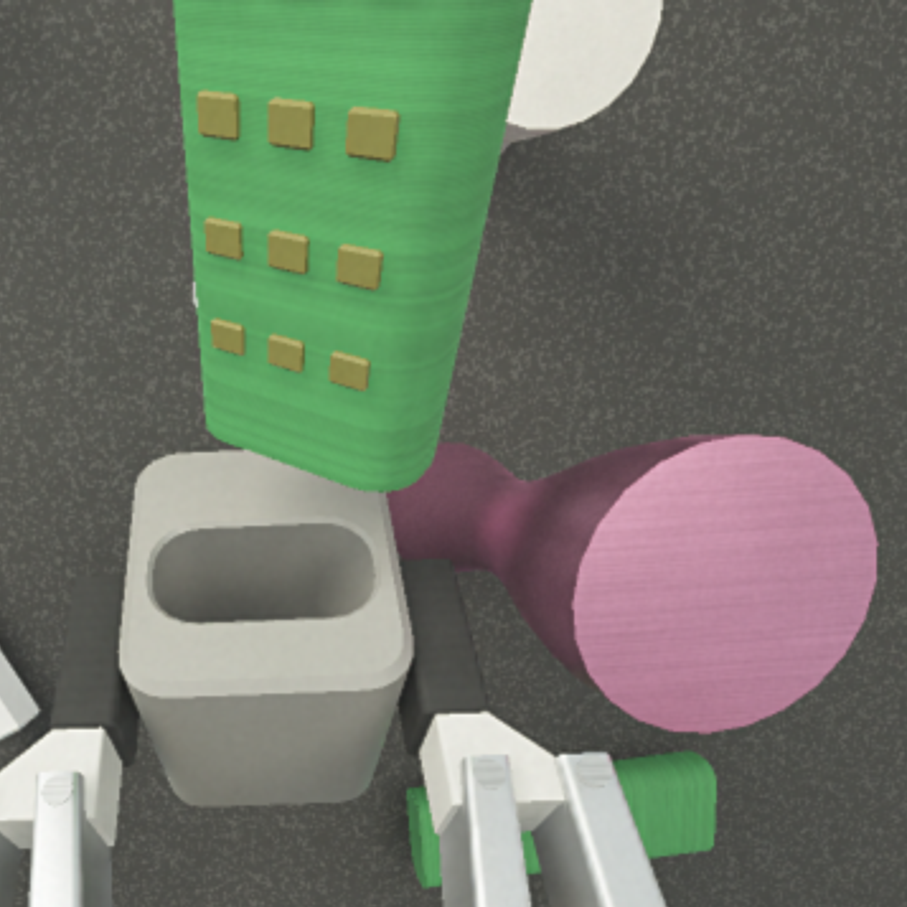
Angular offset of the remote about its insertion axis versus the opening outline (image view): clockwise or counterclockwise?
clockwise
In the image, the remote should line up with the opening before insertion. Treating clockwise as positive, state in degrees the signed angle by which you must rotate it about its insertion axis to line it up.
-34.8°
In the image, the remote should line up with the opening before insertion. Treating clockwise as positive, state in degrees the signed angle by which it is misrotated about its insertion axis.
+34.8°
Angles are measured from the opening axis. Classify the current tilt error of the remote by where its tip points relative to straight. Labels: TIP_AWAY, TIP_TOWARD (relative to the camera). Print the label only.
TIP_TOWARD
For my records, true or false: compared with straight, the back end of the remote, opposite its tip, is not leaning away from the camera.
False
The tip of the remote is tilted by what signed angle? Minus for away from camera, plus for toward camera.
+9.4°
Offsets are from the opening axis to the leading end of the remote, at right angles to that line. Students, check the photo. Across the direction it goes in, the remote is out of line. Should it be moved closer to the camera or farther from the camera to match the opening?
Closer
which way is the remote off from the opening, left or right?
right
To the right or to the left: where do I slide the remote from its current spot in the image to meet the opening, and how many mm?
To the left, 8.5 mm
